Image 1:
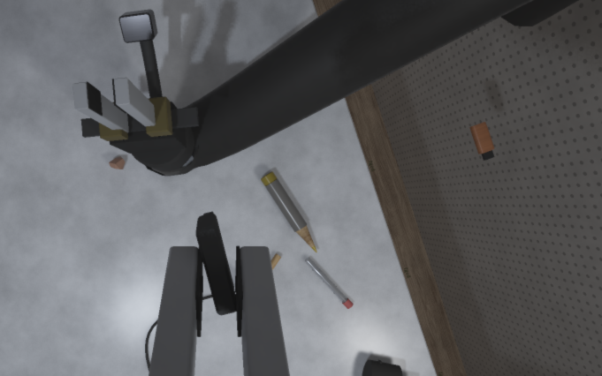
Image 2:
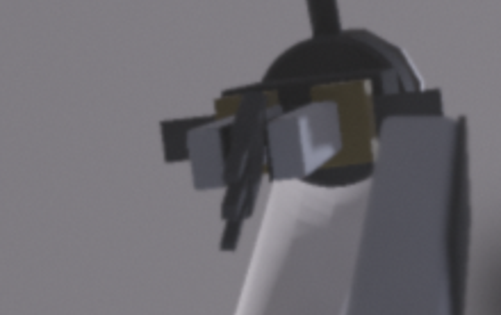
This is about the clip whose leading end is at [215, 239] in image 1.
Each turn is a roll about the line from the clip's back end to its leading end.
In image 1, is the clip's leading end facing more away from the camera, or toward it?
away
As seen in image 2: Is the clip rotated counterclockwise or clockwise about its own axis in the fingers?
clockwise
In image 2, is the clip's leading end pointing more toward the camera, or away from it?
toward
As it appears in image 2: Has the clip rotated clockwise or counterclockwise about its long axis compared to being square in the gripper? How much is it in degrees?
clockwise, 14°
